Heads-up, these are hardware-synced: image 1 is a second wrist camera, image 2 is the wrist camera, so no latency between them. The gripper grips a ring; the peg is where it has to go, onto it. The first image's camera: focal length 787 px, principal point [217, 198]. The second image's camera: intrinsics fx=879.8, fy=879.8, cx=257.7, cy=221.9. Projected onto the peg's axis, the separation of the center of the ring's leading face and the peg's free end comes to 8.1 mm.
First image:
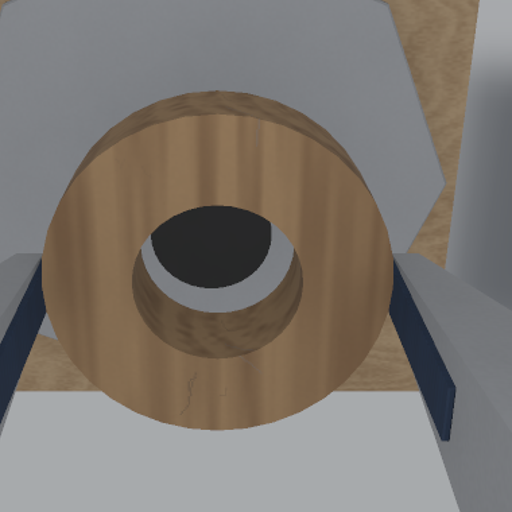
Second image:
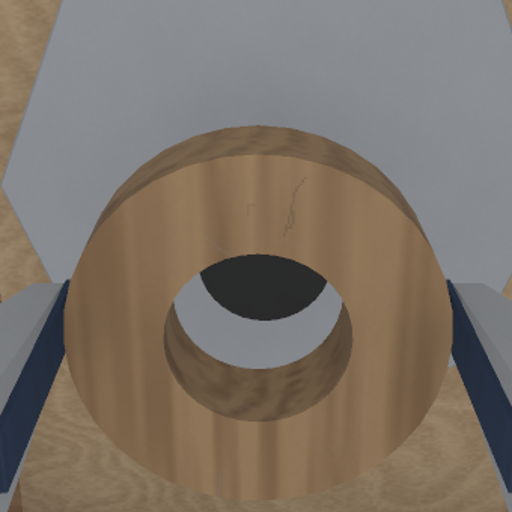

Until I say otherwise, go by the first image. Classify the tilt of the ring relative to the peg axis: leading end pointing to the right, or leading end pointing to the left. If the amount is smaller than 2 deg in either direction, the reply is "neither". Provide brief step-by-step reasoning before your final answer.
Leading end at [217, 245]
10 mm back along its center line: [217, 273]
If it were straight, that would be at [217, 275]
The difference has a component of 0.0 px to the left
At about 6.85 px/mm, that's 0.0 / 6.85 = 0.0 mm
Its back end leans asin(0.0 / 10) = 0° that way
=> neither
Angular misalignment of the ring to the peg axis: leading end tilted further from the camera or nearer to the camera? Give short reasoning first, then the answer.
Leading end at [217, 245]
10 mm back along its center line: [217, 273]
If it were straight, that would be at [217, 275]
The difference has a component of 2.3 px nearer to the camera
At about 6.03 px/mm, that's 2.3 / 6.03 = 0.4 mm
Its back end leans asin(0.4 / 10) = 2° that way, so its leading end points further from the camera
=> Further
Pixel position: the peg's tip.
[211, 235]
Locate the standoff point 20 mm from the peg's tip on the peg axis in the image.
[210, 295]
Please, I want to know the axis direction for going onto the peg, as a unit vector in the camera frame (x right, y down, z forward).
[0.00, -0.39, 0.92]
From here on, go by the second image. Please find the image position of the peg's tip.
[265, 259]
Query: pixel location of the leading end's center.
[258, 294]
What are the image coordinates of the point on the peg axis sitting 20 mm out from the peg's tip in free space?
[266, 315]
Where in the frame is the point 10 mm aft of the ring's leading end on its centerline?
[258, 327]
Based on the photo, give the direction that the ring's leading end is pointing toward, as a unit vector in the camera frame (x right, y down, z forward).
[0.00, -0.36, 0.93]
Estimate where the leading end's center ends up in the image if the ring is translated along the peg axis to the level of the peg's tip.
[258, 273]
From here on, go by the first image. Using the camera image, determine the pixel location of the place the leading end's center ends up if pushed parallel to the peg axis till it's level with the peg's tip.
[217, 223]
